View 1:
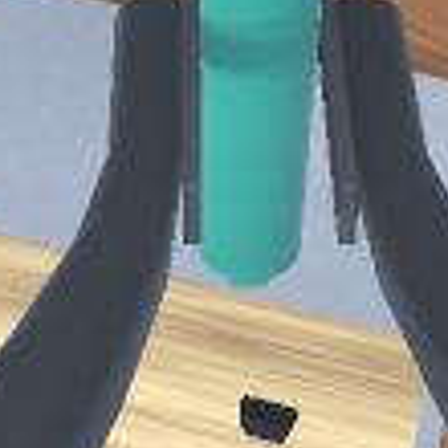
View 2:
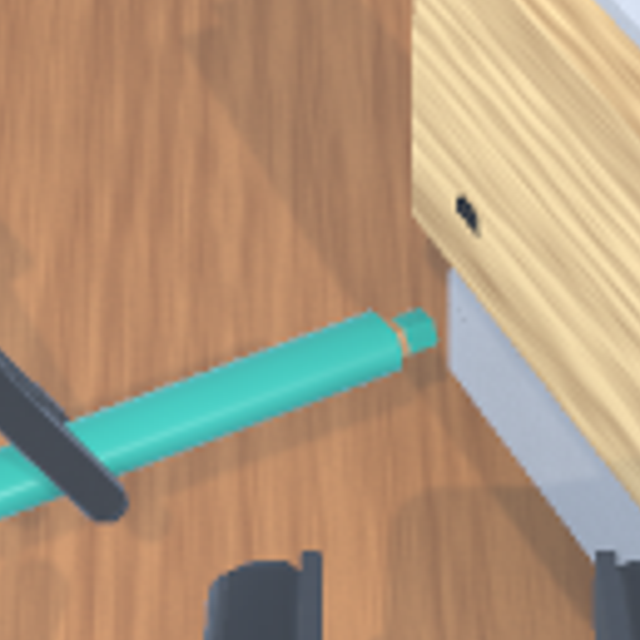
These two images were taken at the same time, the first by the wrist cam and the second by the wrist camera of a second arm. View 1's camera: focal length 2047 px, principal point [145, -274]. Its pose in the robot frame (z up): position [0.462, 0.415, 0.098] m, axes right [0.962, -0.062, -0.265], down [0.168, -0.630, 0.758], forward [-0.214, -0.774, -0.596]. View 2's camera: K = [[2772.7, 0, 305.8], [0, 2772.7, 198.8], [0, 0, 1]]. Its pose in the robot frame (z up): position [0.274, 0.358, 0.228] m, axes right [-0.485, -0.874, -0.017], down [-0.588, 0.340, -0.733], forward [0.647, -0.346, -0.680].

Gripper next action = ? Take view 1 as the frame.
Turn the grasped insert 16 degrees clockwise, as seen from its back end. Move the grasped insert 0.2 cm right and 1.0 cm to the near side. Then push it straight in.
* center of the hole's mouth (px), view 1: [266, 420]
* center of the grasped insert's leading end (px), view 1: [247, 272]
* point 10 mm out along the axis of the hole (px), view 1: [270, 374]
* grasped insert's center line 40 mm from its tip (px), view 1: [259, 27]
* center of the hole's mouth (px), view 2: [468, 213]
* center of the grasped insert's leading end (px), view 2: [427, 324]
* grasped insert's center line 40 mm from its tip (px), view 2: [60, 461]
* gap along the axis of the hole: 0.7 cm
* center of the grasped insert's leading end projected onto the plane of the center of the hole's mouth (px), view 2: [484, 303]
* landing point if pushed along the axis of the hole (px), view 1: [246, 304]
